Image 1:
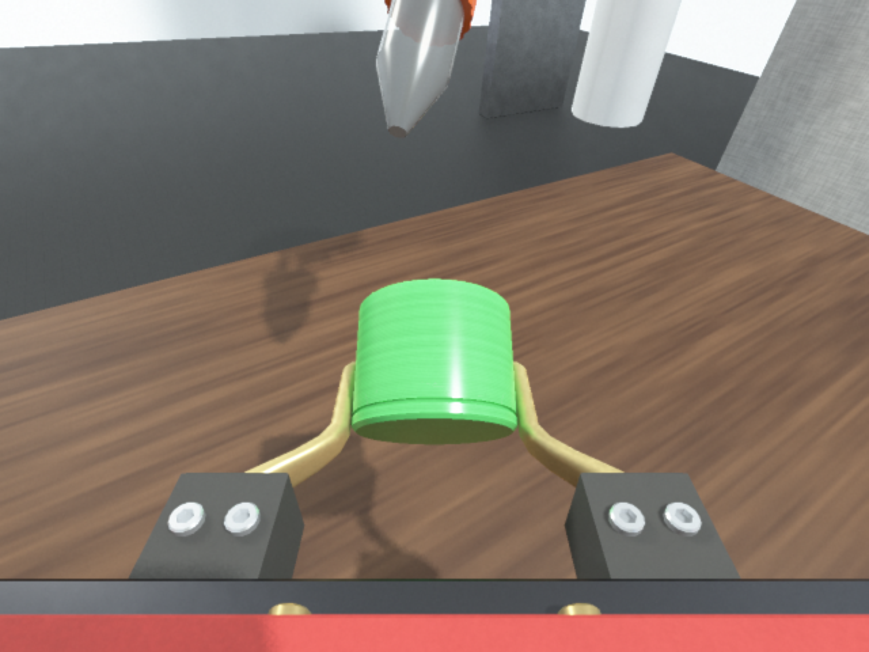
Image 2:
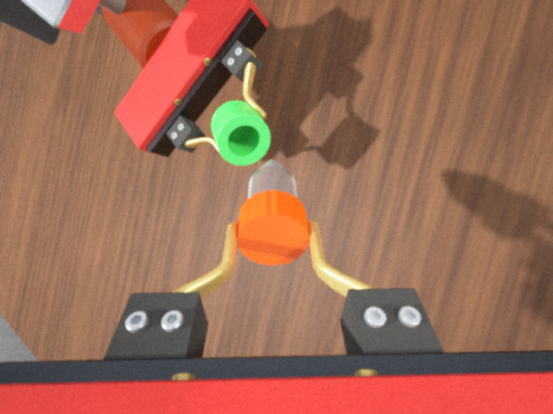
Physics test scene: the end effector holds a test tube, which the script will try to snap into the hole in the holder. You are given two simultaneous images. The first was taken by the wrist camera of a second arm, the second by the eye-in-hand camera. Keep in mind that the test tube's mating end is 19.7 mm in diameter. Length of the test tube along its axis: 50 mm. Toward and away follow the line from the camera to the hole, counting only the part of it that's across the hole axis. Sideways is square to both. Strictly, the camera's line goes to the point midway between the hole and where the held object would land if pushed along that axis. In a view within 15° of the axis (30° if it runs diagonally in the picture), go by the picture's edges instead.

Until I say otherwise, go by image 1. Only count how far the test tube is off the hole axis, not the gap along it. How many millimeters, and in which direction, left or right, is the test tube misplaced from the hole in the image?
10 mm, left

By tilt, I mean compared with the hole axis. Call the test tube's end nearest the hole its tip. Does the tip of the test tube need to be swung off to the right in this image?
Yes.

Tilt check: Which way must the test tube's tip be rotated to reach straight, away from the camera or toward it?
The tip must be rotated 12° toward the camera.

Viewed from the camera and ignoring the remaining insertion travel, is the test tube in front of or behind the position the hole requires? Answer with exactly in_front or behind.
in_front

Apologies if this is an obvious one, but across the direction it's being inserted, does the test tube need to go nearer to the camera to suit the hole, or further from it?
further
